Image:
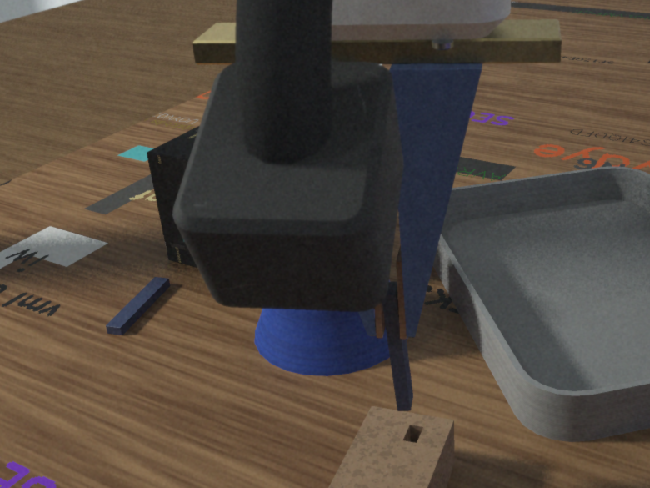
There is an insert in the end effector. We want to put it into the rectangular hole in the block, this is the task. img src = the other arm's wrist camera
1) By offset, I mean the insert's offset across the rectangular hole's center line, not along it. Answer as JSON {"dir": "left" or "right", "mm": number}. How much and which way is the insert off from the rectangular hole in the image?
{"dir": "left", "mm": 1.9}

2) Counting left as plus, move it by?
-1.9 mm

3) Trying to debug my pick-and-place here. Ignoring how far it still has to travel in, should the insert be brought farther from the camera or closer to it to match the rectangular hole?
Farther

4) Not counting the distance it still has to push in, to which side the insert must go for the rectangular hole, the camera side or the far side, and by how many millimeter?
To the far side, 3.8 mm.

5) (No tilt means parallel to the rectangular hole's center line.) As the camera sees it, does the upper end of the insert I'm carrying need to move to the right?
Yes

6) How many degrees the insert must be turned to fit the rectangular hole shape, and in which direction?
10.2° clockwise

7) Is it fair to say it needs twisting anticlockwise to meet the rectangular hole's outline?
No
